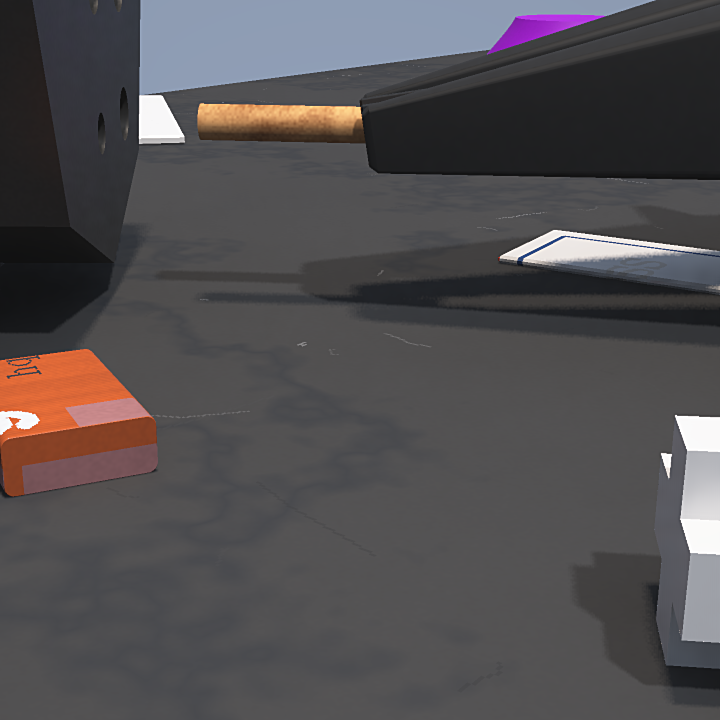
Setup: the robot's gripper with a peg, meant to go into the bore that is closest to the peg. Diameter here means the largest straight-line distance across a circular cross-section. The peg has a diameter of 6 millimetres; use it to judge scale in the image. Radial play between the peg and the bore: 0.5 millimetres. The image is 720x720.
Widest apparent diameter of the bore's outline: 42 px
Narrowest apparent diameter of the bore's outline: 7 px
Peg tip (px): (200, 121)
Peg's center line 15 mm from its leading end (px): (290, 123)
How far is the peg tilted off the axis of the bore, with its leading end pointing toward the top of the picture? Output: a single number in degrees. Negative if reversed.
+1
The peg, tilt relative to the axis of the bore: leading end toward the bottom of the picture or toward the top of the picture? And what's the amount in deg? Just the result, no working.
1° up
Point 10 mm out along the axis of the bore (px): (161, 133)
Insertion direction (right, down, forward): [-1.00, 0.00, -0.01]
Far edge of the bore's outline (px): (105, 133)
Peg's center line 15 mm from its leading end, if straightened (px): (290, 122)
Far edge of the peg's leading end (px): (204, 122)
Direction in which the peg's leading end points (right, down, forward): [-1.00, -0.03, 0.07]
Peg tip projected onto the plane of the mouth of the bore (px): (100, 121)
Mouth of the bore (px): (101, 133)
